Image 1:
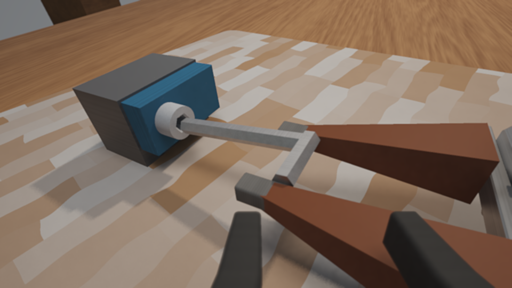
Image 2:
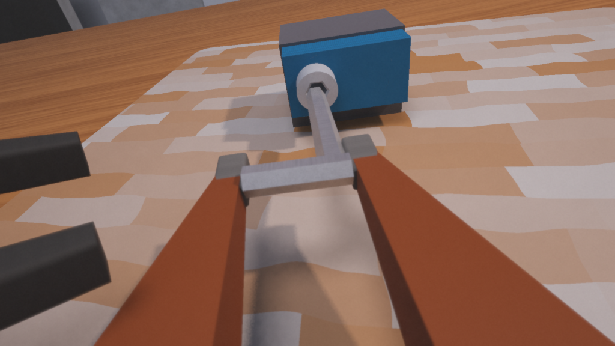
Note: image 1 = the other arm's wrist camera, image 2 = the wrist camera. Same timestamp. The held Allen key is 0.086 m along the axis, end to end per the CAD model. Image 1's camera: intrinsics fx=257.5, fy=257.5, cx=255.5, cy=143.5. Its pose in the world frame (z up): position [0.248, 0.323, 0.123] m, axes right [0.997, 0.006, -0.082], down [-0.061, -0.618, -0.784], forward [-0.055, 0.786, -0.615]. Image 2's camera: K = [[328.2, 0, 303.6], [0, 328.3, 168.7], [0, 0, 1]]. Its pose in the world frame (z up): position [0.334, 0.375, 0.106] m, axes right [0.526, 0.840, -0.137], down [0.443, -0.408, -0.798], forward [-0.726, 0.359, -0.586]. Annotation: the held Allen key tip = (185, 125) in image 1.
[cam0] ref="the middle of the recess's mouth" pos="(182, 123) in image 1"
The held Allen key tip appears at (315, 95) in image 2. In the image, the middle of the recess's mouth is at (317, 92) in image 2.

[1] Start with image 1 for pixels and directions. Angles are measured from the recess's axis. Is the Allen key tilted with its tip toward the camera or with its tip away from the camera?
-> It's tilted 4° with its tip away from the camera.

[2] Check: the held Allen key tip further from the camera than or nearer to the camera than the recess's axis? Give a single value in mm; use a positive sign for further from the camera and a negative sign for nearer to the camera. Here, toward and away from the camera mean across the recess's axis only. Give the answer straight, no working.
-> -0.8

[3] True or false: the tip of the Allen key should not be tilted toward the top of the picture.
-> False

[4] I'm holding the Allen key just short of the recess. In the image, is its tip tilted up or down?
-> Down
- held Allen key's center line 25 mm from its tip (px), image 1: (215, 130)
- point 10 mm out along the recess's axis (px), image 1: (194, 126)
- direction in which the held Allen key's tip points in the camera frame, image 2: [-0.04, -0.49, 0.87]
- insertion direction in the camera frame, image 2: [-0.04, -0.59, 0.81]
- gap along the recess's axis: 3.1 mm
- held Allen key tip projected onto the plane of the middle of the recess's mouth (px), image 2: (315, 92)
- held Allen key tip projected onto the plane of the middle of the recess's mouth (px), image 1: (181, 124)
